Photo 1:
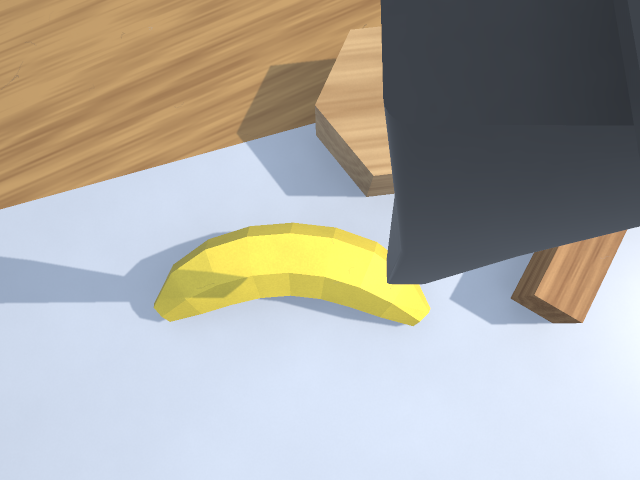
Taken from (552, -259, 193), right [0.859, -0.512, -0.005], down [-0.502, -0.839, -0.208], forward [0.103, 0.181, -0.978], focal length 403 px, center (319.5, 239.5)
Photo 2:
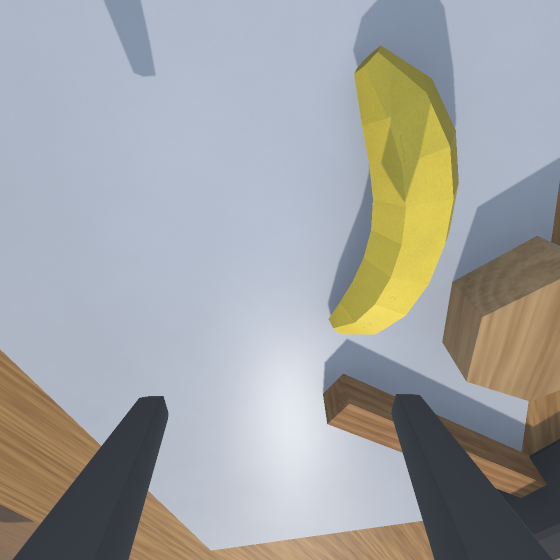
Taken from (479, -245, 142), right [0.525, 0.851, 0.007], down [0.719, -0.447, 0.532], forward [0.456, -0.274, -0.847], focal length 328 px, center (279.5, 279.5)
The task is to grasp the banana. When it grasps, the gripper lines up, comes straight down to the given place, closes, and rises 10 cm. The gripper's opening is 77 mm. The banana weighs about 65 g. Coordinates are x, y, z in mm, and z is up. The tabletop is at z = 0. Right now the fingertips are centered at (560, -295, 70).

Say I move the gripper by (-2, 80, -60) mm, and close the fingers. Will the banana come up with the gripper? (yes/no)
yes
